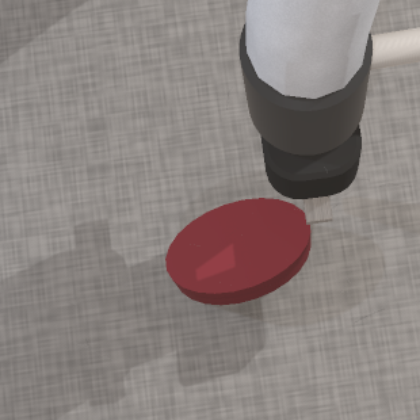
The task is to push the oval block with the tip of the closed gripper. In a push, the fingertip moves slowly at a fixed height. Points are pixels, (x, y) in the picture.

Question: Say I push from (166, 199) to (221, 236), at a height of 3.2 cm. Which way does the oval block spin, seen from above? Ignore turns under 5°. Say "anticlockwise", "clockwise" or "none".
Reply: none
